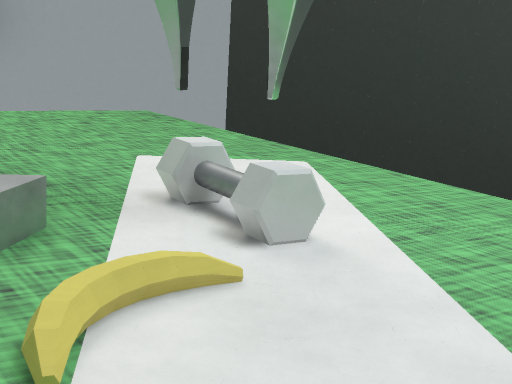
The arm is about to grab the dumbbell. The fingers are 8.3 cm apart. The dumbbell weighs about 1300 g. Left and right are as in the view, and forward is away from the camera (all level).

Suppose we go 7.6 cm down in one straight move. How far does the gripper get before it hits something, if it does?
About 6.4 cm
